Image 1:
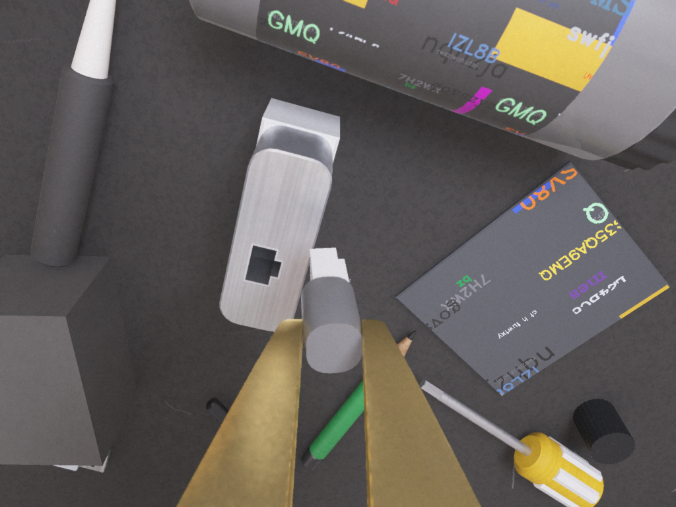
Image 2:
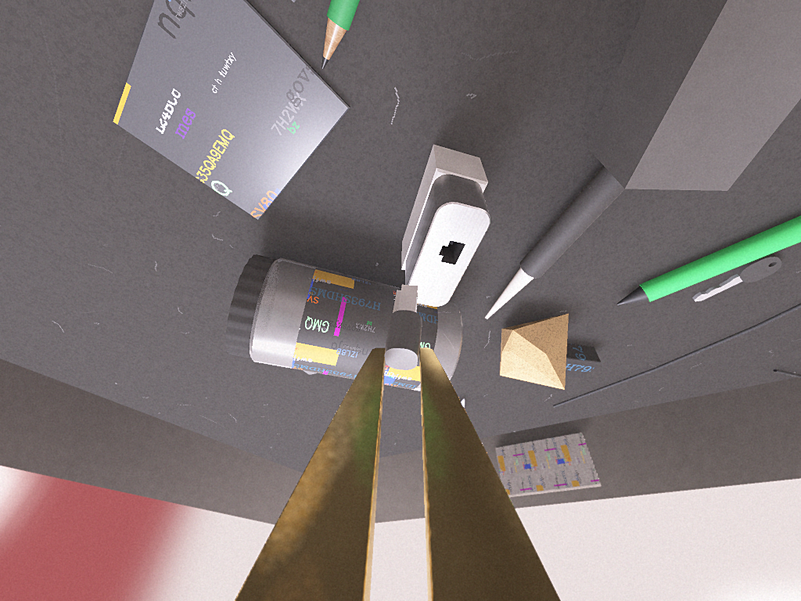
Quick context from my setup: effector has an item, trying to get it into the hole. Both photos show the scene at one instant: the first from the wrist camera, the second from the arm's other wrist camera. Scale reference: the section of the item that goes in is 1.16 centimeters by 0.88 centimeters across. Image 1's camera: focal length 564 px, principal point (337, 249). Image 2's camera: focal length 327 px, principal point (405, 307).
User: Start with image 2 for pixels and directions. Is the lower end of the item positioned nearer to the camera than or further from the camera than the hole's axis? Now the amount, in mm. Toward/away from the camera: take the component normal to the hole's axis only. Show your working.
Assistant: Image 2: tip at (409, 294), hole at (452, 252)
Image 1: tip at (322, 267), hole at (260, 265)
Let g be the gap along the axis, d the offset away from image 2's camera, and s the offset to the right in image 2
s ≈ -19.7 mm
In image 2 it looks 14.3 mm out along the axis: 0.63 g + 0.78 d + 0.08 s = 14.3
In image 1 it looks -3.3 mm out along the axis: 0.5 g - 0.8 d + 0.33 s = -3.3
Solving: g = 17.0 mm, d = 6.6 mm
Answer: 6.6 mm further
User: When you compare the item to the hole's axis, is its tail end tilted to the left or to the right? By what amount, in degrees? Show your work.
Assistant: Tip at (409, 294)
30 mm back along its center line: (402, 352)
If it were straight, that would be at (410, 353)
The difference has a component of 7.8 px to the left
At about 2.76 px/mm, that's 7.8 / 2.76 = 2.8 mm
Its tail end leans asin(2.8 / 30) = 5° that way, so its tip points to the right
Answer: 5 degrees left
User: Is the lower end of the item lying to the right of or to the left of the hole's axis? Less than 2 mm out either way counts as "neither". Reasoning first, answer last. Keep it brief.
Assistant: Tip at (409, 294), hole at (452, 252)
Gap along the axis ≈ 17.0 mm
Pushed straight in, it lands at (409, 268)
Its miss has a component of 44.1 px to the left
Scale that way ≈ 2.24 px/mm
Offset = 44.1 / 2.24 = 19.7 mm
Answer: left
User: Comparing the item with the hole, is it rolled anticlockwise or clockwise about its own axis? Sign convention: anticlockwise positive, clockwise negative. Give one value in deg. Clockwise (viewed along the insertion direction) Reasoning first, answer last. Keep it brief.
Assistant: Across its tip, its midline runs from (399, 294) to (420, 295)
Matched to the hole, that would run from (399, 292) to (419, 297)
So it's rolled about 15° anticlockwise
Answer: +15
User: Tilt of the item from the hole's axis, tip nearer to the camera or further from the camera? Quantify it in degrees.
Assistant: 2 degrees further
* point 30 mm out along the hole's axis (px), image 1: (245, 325)
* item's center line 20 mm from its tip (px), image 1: (329, 312)
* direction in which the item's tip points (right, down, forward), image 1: [-0.09, -0.48, 0.87]
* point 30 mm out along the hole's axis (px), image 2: (460, 302)
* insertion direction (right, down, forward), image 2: [0.01, -0.74, 0.67]
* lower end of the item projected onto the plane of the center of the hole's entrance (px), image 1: (324, 238)
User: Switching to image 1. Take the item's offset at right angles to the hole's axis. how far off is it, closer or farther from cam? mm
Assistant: closer, 12.1 mm
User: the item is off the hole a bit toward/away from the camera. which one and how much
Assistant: toward, 12.1 mm
